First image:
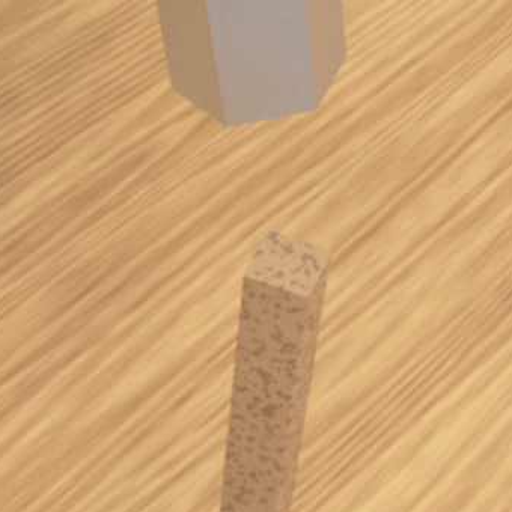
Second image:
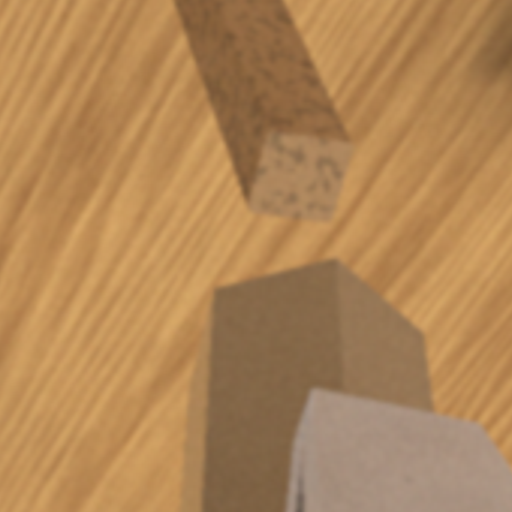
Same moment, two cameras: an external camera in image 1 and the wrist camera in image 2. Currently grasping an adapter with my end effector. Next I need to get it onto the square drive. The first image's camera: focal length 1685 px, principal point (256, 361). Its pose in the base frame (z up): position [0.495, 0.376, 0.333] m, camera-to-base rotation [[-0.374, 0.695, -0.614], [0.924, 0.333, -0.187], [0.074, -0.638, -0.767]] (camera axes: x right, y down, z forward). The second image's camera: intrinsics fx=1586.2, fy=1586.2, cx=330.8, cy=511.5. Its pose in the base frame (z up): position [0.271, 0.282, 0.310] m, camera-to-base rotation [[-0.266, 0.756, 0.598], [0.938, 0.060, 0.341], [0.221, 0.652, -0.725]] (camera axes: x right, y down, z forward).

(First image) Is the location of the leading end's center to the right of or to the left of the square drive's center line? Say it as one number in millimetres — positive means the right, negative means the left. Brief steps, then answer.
Leading end at (259, 74), square drive at (287, 263)
Gap along the axis ≈ 31.8 mm
Pushed straight on, it lands at (241, 254)
Its miss has a component of 46.7 px to the left
Scale that way ≈ 7.36 px/mm
Offset = 46.7 / 7.36 = 6.3 mm
=> -6.3

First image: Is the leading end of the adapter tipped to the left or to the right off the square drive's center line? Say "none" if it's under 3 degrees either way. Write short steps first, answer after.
Leading end at (259, 74)
10 mm back along its center line: (250, 5)
If it were straight, that would be at (266, 8)
The difference has a component of 16.4 px to the left
At about 8.54 px/mm, that's 16.4 / 8.54 = 1.9 mm
Its back end leans asin(1.9 / 10) = 11° that way, so its leading end points to the right
=> Right

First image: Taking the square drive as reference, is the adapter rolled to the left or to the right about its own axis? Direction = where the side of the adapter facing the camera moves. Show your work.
Across its leading end, its midline runs from (177, 89) to (341, 59)
Matched to the square drive, that would run from (184, 62) to (338, 86)
So it's rolled about 31° to the right
=> Right

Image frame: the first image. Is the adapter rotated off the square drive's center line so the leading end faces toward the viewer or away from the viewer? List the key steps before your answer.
If it were straight, the adapter would be seen about 50° from end-on
It's seen about 54° from end-on
Its back end leans 54 - 50 = 4° away from the viewer, so its leading end points toward the viewer
=> Toward
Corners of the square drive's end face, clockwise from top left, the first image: (268, 229), (332, 251), (308, 298), (242, 275)
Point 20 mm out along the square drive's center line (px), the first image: (302, 155)
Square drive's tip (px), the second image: (300, 178)
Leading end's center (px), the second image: (304, 359)
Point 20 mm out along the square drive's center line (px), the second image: (344, 283)
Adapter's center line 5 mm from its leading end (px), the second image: (305, 391)
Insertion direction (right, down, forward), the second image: [-0.22, -0.65, 0.73]
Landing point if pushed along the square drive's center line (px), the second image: (240, 180)

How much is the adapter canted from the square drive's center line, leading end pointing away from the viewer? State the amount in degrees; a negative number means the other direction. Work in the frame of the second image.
6

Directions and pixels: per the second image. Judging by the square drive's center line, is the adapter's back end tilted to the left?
Yes

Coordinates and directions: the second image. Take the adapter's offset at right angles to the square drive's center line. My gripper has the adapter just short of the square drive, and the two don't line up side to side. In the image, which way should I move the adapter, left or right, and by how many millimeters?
Right, 5.9 mm
